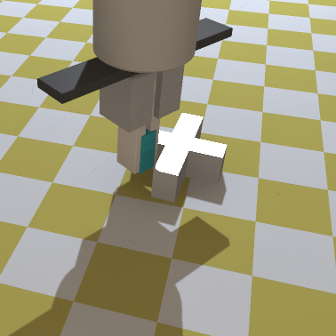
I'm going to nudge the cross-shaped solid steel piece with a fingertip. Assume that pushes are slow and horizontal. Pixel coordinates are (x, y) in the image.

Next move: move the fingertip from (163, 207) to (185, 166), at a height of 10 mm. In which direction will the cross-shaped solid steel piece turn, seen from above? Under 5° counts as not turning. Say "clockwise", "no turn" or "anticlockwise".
anticlockwise
